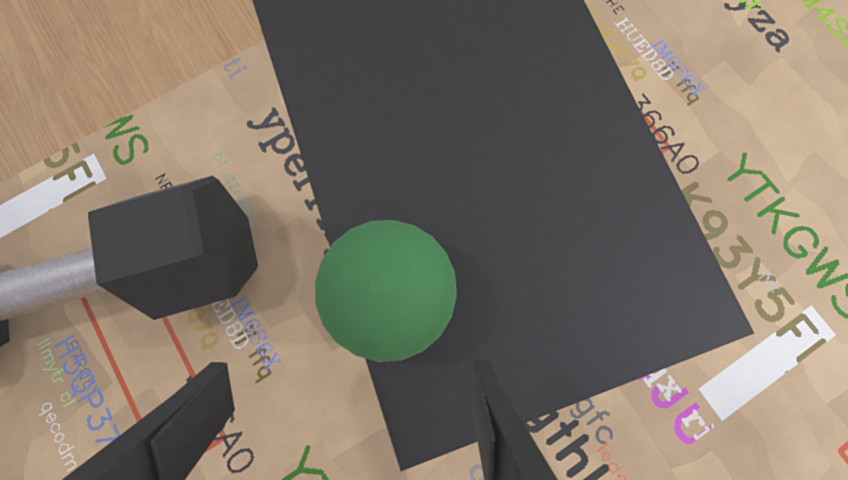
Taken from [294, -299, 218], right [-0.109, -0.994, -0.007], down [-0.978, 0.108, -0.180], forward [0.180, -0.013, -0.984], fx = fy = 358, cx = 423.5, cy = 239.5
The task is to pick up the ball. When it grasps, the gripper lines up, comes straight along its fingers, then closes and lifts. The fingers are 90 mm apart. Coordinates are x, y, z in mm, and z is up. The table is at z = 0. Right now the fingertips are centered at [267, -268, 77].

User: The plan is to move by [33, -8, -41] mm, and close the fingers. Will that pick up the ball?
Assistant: Yes.

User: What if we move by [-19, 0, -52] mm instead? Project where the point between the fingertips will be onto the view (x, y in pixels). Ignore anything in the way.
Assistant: [375, 403]

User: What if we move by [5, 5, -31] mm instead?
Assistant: [354, 361]
